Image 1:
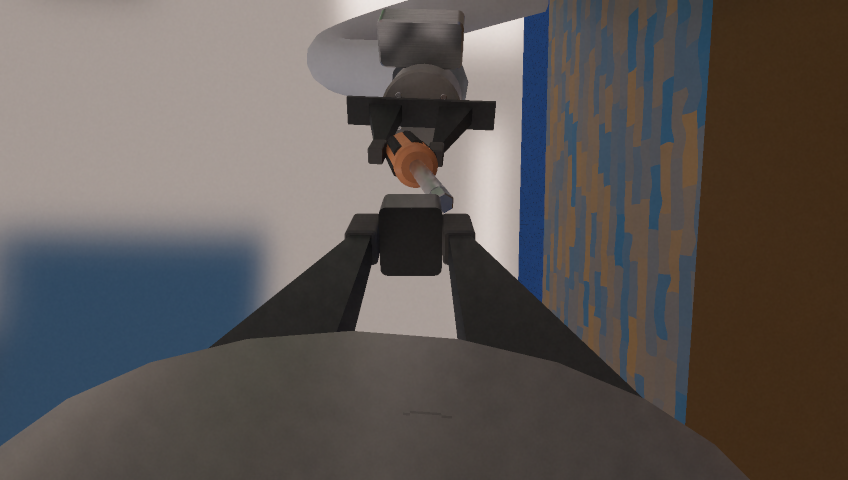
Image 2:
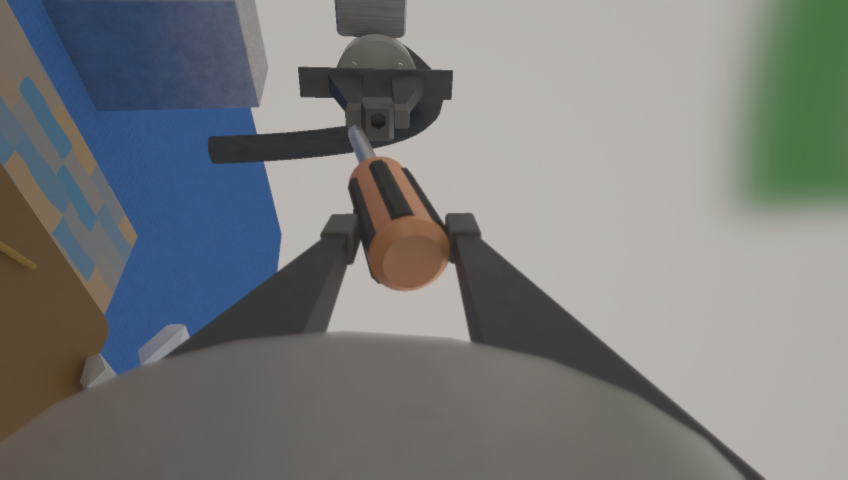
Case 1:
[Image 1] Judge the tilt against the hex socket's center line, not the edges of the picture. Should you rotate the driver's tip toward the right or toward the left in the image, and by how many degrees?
Toward the left, 9°
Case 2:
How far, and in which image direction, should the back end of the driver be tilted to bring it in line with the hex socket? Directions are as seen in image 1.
9° to the right
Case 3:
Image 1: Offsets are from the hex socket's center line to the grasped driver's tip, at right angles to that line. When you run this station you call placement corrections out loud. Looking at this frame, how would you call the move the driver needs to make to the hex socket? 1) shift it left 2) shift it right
1
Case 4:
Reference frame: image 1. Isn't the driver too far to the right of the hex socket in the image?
Yes
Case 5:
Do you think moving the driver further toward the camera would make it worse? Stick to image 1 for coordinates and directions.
No
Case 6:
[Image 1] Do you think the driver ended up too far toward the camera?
No
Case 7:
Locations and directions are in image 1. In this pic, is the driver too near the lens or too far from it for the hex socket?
Too far
